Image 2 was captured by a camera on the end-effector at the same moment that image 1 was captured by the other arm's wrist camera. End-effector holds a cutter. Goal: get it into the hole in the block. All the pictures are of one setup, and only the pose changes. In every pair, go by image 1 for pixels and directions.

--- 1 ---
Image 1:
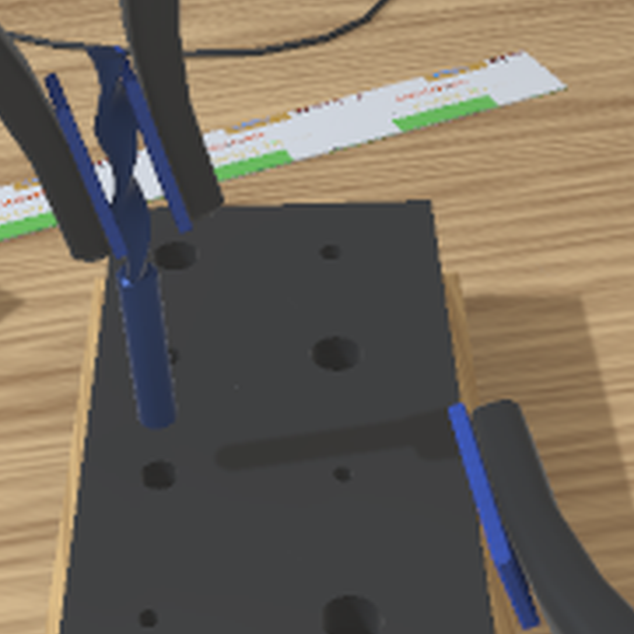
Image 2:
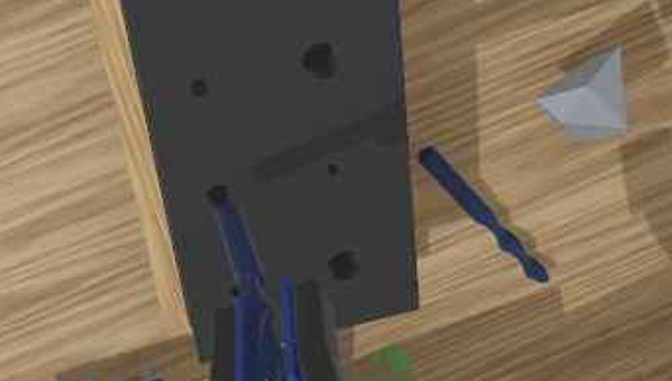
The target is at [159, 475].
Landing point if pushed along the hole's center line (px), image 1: [163, 467]
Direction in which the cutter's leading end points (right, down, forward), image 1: [0.13, 0.78, 0.61]

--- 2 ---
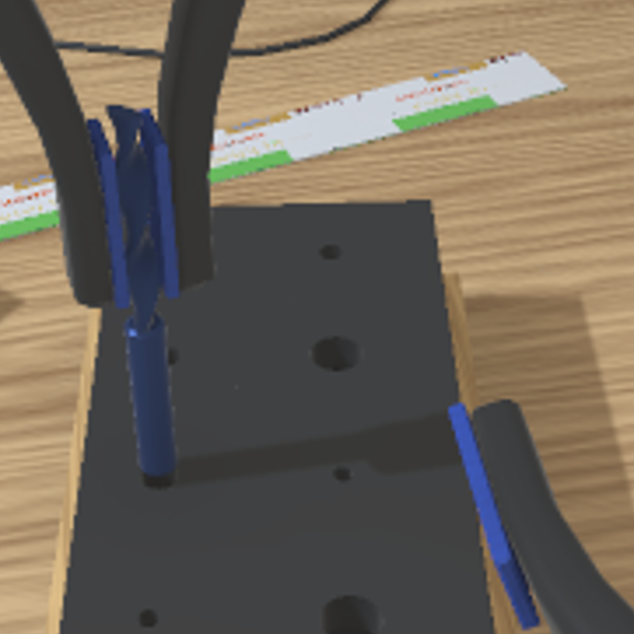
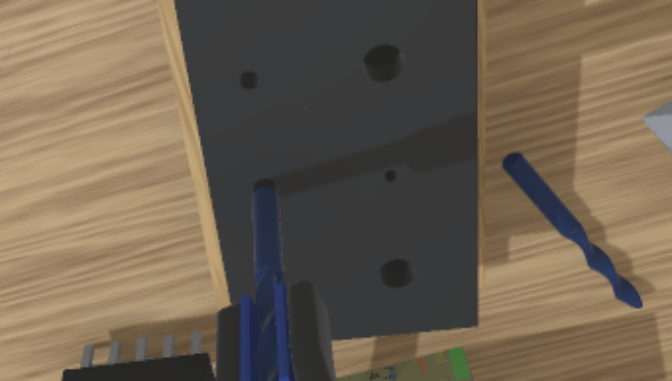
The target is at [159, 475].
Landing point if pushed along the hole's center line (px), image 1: [159, 475]
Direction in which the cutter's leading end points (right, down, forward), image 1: [0.10, 0.79, 0.61]

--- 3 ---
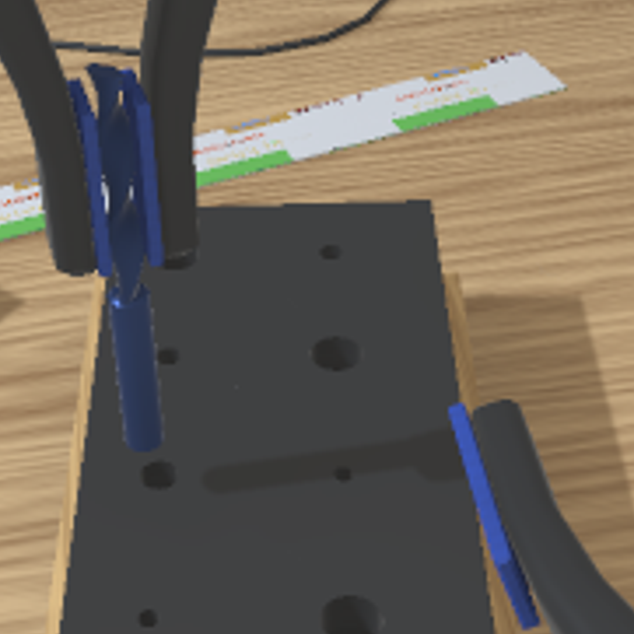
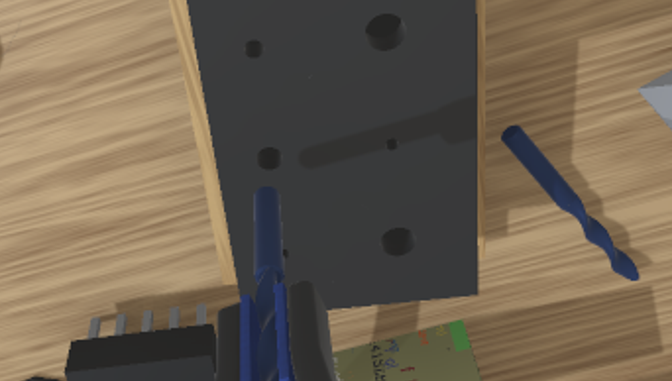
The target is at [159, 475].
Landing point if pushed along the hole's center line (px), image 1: [149, 489]
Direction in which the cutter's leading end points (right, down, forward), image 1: [0.10, 0.79, 0.61]

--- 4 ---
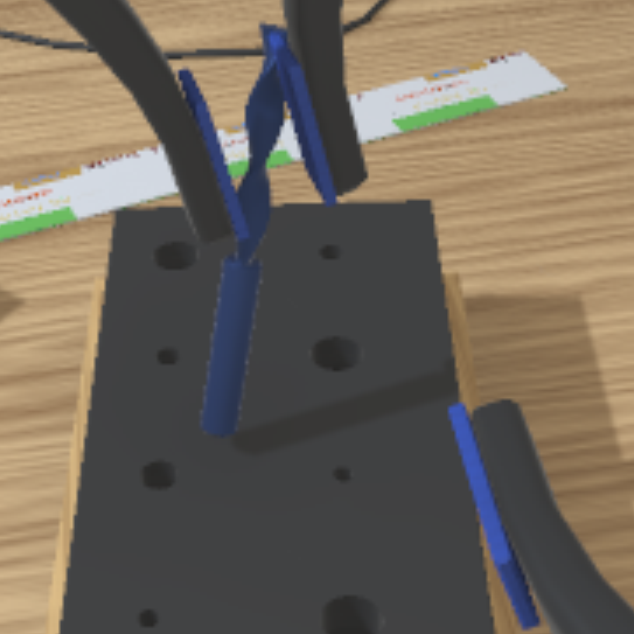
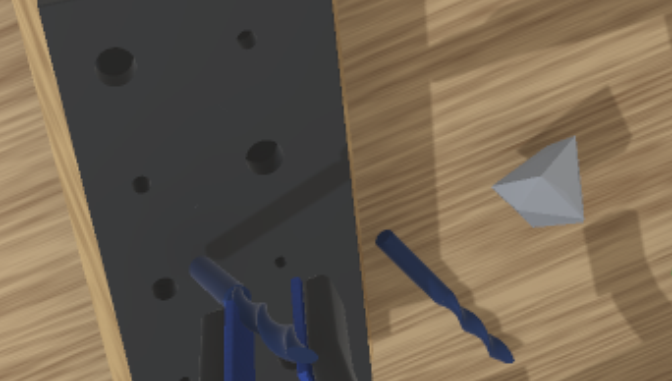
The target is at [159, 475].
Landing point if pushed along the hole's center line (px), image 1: [219, 447]
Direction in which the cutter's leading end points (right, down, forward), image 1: [-0.10, 0.92, 0.37]
